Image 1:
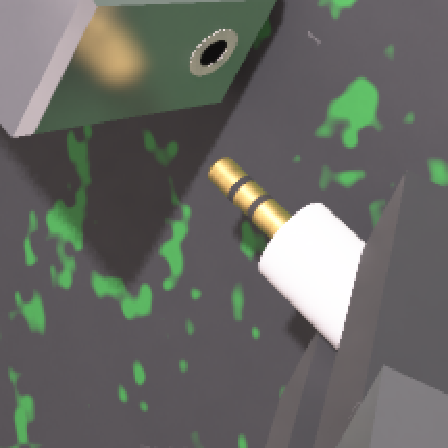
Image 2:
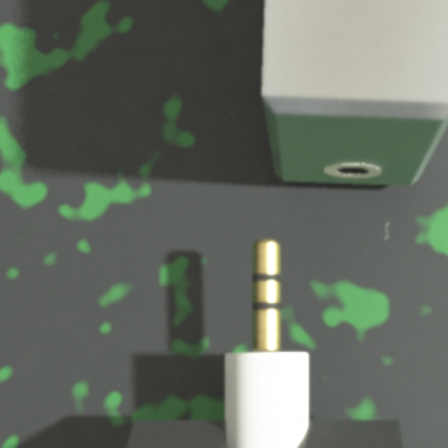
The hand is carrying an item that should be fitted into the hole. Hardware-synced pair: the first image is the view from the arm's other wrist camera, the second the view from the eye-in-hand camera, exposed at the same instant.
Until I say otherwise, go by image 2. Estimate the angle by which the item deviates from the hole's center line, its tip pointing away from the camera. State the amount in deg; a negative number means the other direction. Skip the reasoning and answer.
-1
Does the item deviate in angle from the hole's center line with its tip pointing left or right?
Left
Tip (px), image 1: (217, 166)
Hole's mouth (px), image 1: (213, 52)
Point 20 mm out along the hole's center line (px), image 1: (316, 153)
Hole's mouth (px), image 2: (352, 170)
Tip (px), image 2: (266, 240)
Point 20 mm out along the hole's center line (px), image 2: (347, 330)
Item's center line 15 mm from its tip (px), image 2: (266, 361)
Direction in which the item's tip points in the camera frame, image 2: [0.00, -1.00, -0.02]
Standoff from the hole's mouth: 9 mm
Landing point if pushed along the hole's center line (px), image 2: (268, 165)
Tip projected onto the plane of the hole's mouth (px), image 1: (172, 119)
